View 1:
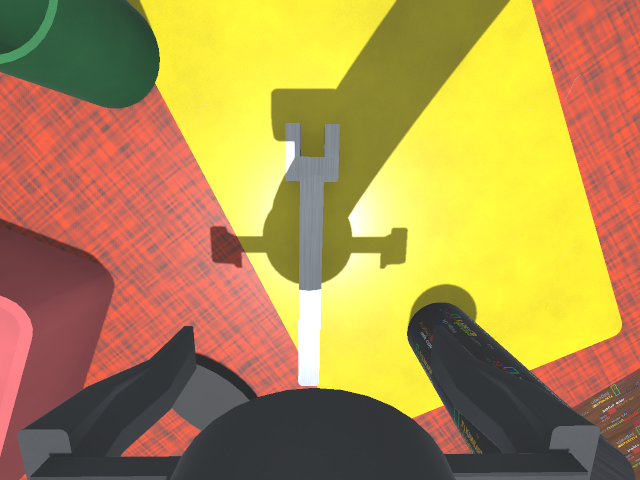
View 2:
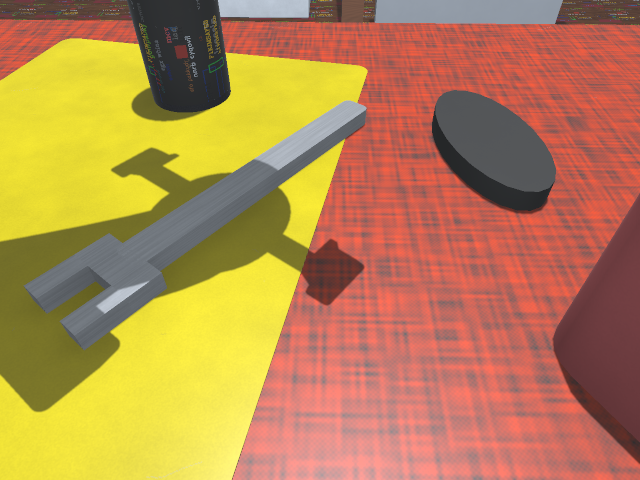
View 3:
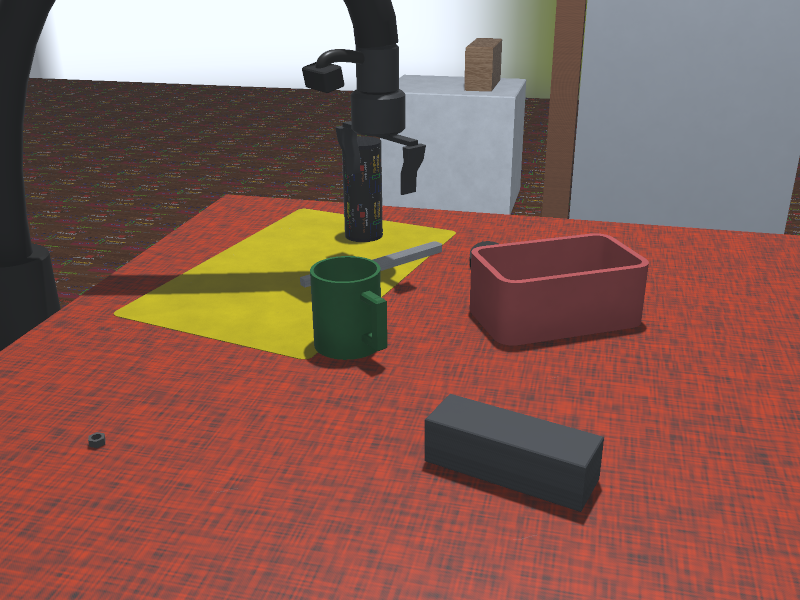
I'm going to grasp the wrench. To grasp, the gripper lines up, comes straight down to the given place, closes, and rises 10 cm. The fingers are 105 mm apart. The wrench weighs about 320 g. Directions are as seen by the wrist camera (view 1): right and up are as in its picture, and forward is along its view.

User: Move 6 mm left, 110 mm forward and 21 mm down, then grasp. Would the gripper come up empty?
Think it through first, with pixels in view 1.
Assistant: Open fingertips: (244, 324) and (373, 324)
Their height above the table: 7 mm
Way in: clear.
The fingers overlap it by 4 mm from their tips.
Width at the pads: 17 mm
Once gripped, the pads press on it head-on.
Weight: about 320 g
Center of mass: (310, 252), 60 mm horizontally from the middle of where it's gripped
The pads can hold that.
Answer: No.

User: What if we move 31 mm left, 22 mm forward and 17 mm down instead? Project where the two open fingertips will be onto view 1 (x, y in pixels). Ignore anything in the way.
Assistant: (152, 365) and (356, 364)

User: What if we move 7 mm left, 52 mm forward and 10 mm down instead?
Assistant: (218, 334) and (389, 334)

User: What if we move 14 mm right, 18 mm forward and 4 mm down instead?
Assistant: (238, 343) and (446, 343)

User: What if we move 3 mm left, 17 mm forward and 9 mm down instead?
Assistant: (202, 353) and (412, 352)
